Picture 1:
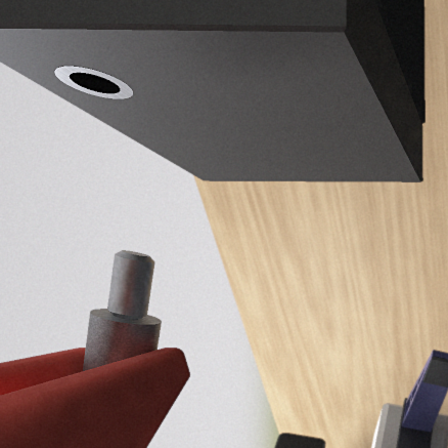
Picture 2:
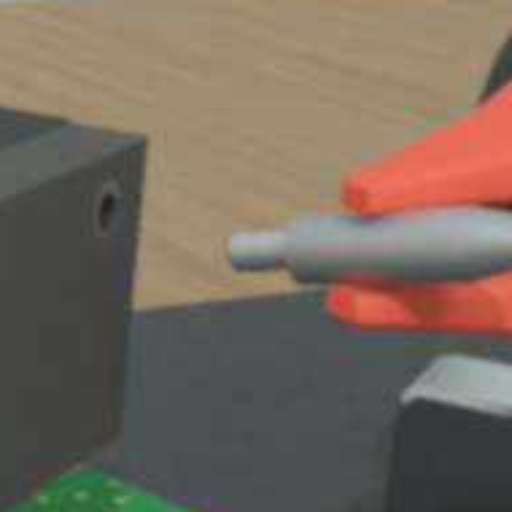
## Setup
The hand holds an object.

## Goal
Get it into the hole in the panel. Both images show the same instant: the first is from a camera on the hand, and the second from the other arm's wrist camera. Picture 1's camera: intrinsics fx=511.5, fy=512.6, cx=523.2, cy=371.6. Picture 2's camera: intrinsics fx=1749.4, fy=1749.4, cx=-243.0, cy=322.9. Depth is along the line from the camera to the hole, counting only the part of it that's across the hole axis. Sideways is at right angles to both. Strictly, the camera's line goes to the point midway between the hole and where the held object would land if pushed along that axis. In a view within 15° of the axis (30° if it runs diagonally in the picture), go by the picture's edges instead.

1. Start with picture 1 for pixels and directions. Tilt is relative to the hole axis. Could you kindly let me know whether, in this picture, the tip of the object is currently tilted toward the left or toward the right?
The tip is tilted toward the right.

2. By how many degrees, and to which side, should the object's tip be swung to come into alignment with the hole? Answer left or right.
7 degrees, left

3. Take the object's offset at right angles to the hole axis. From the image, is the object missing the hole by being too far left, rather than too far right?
No

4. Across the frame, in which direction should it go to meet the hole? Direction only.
left

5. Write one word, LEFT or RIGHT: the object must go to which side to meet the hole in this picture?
LEFT

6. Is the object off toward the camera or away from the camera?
away from the camera

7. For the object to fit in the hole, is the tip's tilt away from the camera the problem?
No
